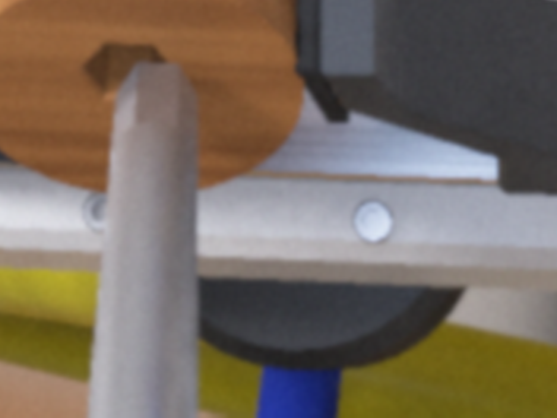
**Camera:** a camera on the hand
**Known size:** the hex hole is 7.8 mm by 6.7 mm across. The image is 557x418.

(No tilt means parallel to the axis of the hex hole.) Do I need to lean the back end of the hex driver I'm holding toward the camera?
No.
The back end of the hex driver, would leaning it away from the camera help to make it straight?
Yes
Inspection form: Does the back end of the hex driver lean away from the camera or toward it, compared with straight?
The back end leans 21° toward the camera.
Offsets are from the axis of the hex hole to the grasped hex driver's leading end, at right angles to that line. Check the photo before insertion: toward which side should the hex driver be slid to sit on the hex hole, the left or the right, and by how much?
The left, 2.6 mm
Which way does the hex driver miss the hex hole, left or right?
right
